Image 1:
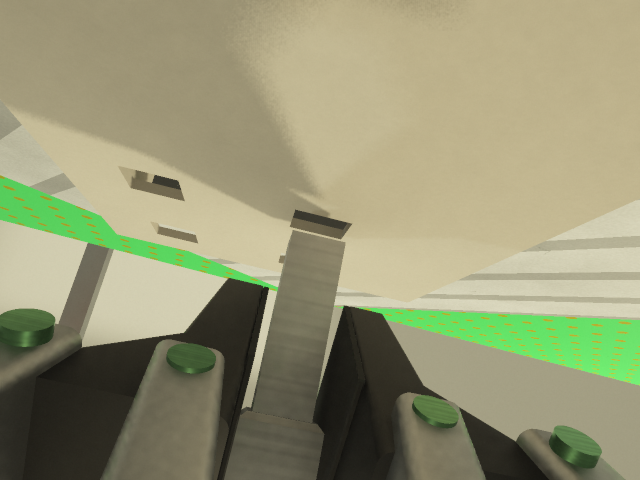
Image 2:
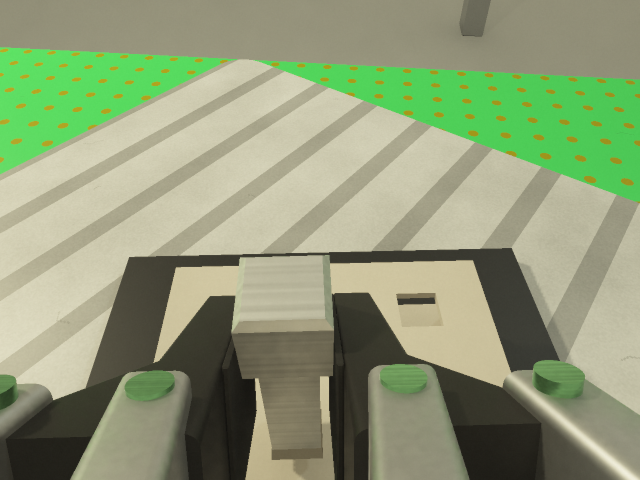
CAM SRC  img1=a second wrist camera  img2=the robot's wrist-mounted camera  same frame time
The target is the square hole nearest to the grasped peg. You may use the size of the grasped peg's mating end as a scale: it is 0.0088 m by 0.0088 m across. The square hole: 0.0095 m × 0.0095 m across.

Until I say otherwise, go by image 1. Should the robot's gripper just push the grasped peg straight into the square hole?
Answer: Yes. It's lined up and straight, so guide it straight in.
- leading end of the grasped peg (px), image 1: [315, 243]
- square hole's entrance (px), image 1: [319, 225]
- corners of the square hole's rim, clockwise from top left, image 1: [295, 209], [352, 223], [341, 239], [289, 226]
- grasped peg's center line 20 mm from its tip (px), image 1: [290, 363]
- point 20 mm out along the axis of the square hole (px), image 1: [294, 342]
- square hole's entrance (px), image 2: [297, 433]
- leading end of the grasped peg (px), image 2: [296, 425]
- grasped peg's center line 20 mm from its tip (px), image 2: [291, 370]
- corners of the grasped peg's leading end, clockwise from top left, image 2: [273, 403], [319, 402], [320, 448], [272, 449]
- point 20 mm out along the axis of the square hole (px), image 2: [293, 381]
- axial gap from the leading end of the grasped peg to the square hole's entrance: 3.2 mm
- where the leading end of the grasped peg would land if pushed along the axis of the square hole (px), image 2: [297, 432]
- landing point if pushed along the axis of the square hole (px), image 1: [319, 225]
